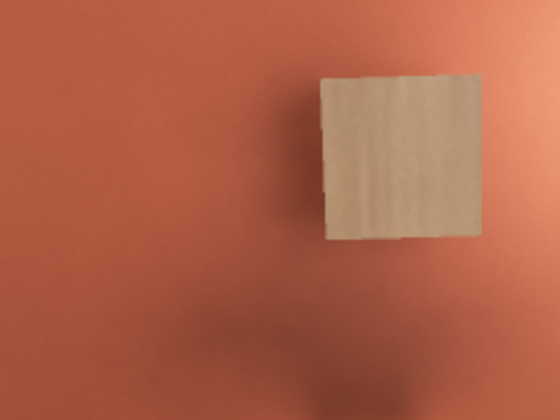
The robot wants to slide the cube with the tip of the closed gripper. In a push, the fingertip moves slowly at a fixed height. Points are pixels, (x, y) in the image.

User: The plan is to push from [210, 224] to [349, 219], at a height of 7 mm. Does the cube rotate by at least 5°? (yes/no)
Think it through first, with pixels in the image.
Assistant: In the image, it goes mostly right.
The center of mass is at [398, 155].
The push's line passes below the center of mass.
Pushing right, below the center of mass, turns it counterclockwise.
Answer: yes
